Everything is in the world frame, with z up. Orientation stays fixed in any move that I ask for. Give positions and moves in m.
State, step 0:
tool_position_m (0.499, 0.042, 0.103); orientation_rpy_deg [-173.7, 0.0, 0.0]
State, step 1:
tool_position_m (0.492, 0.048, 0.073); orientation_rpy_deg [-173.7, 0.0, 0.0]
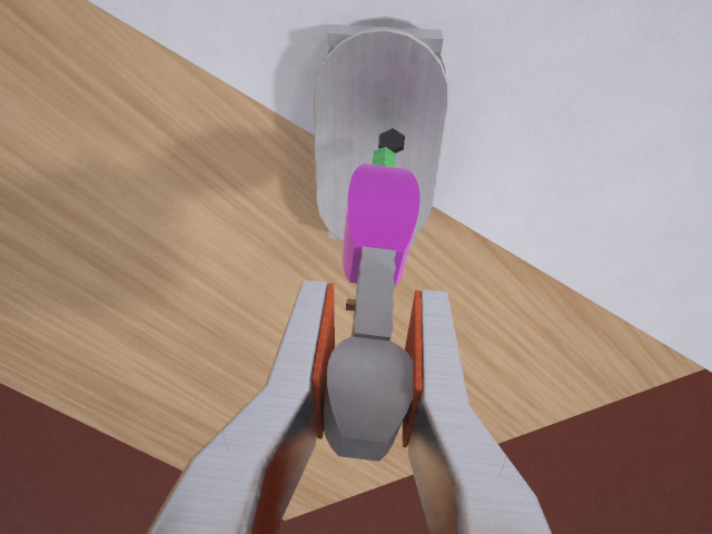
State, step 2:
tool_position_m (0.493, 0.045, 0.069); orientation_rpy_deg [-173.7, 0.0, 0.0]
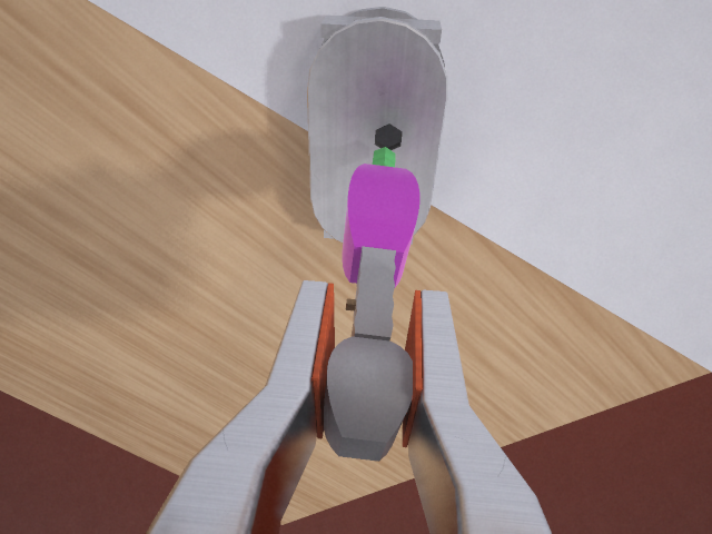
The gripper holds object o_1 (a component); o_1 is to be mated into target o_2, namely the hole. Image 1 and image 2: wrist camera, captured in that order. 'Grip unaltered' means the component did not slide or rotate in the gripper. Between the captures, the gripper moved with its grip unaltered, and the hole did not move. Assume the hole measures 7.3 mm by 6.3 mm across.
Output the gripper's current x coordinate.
0.493
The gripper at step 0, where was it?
(0.499, 0.042, 0.103)
